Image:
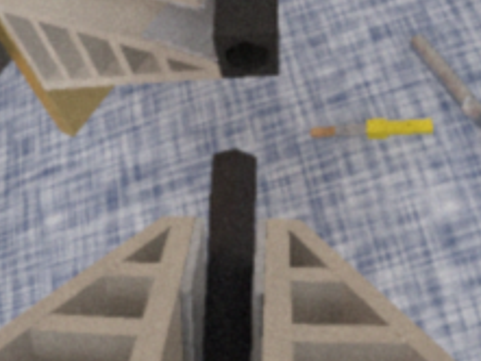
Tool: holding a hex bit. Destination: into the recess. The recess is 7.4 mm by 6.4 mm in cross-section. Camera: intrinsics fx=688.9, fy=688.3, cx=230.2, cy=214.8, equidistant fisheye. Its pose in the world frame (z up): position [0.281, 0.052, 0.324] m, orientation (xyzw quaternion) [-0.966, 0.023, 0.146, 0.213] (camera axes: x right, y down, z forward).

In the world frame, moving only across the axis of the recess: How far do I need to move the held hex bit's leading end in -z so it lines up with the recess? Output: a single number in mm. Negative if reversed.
-1
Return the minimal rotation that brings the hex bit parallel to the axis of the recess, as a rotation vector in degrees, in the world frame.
[2, 0, -1]
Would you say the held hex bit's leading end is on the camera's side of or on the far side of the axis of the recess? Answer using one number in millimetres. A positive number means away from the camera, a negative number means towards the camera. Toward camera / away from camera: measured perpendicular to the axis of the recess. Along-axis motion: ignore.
+2
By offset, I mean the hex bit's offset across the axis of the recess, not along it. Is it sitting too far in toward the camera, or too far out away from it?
Too far out away from it
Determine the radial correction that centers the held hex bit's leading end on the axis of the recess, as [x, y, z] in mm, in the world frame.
[2.0, 0.0, 1.2]
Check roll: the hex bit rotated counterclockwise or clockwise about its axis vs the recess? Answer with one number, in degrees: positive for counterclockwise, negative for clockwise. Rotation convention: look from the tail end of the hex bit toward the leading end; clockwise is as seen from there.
-12.8
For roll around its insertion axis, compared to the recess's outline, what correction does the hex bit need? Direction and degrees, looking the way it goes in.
Counterclockwise 12.8°
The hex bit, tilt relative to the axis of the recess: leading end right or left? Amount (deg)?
left, 0.1°
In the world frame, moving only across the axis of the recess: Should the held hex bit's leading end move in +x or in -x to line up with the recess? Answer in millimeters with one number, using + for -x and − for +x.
-2
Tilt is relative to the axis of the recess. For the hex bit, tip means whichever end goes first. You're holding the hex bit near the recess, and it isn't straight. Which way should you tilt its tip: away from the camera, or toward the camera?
toward
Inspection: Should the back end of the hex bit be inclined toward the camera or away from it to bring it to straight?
The back end should be inclined 1.6° away from the camera.
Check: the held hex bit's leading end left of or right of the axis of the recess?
left
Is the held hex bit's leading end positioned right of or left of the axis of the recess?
left
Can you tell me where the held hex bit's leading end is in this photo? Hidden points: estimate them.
(233, 159)
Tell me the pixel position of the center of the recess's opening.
(247, 56)
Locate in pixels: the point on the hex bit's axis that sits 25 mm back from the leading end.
(228, 331)
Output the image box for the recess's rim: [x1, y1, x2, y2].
[224, 41, 268, 70]
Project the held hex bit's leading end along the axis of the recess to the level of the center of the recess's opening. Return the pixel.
(236, 63)
